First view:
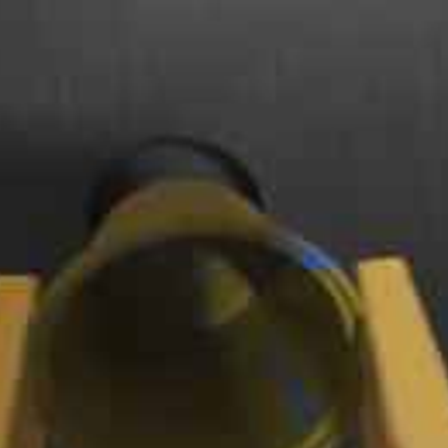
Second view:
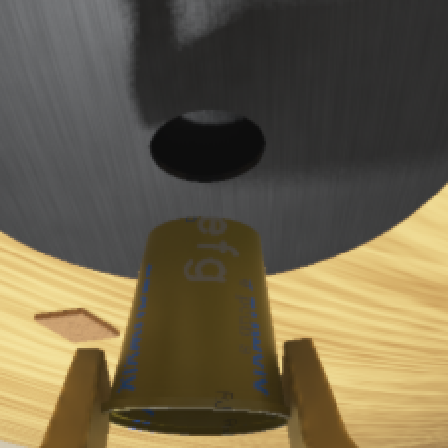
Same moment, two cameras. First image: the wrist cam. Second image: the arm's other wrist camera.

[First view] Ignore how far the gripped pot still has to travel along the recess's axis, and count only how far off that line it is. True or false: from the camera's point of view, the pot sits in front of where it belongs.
True

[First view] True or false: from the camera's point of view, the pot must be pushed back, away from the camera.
True

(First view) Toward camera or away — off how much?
2 mm toward the camera.

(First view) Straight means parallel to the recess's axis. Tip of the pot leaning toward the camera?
No

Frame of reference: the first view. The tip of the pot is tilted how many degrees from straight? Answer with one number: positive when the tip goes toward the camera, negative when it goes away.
-3°

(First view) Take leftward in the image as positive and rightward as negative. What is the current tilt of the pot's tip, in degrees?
3°

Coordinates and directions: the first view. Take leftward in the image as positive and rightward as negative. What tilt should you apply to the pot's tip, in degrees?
-3°

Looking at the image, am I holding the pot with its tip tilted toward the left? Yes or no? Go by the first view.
Yes

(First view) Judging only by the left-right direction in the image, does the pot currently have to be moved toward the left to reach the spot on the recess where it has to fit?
Yes

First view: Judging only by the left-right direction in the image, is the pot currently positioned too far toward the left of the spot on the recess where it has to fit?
No
